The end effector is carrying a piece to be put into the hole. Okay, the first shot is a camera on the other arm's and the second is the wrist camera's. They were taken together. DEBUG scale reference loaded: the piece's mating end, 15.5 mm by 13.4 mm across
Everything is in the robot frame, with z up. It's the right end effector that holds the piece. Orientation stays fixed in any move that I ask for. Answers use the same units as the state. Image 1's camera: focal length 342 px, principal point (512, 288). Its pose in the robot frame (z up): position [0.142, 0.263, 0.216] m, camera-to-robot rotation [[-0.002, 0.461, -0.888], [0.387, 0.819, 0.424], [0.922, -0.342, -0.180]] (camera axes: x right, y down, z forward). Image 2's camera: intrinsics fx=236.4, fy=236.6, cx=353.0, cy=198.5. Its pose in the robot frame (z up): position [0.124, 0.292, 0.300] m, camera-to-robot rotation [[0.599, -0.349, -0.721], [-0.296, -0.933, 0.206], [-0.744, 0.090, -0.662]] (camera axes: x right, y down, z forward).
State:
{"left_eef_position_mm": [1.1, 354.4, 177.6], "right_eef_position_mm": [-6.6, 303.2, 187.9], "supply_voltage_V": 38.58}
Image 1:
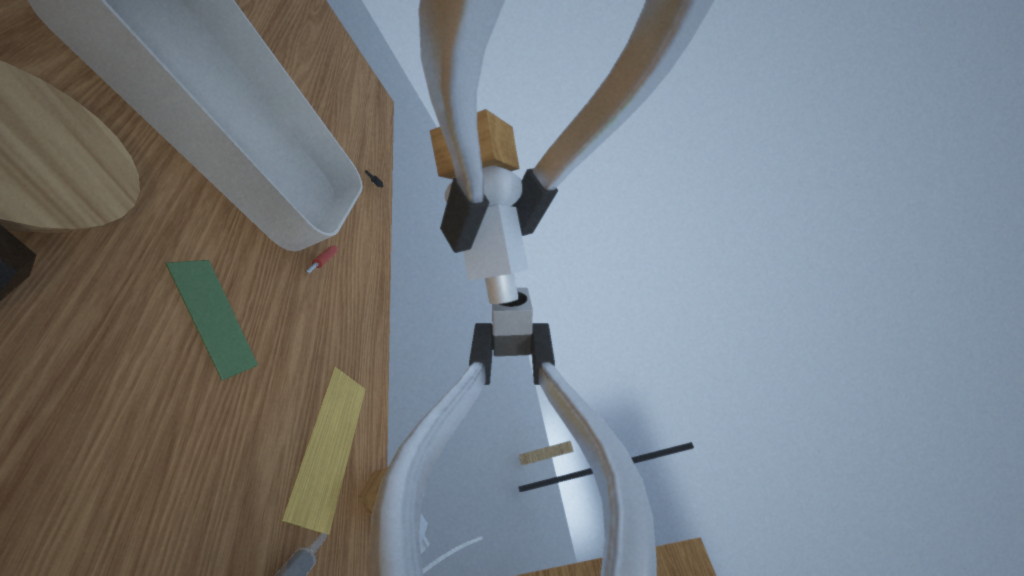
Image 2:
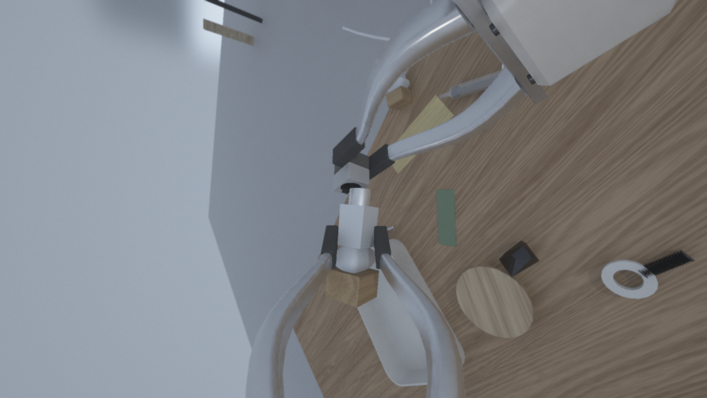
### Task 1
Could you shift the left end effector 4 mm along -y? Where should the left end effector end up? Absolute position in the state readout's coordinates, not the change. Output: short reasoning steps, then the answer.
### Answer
Now at [1.1, 354.4, 177.6]
Move by [0.0, -4.0, 0.0]
x: 1.1 + 0.0 = 1.1
y: 354.4 - 4.0 = 350.4
z: 177.6 + 0.0 = 177.6
Answer: [1.1, 350.4, 177.6]

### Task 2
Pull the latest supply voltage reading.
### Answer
38.58 V
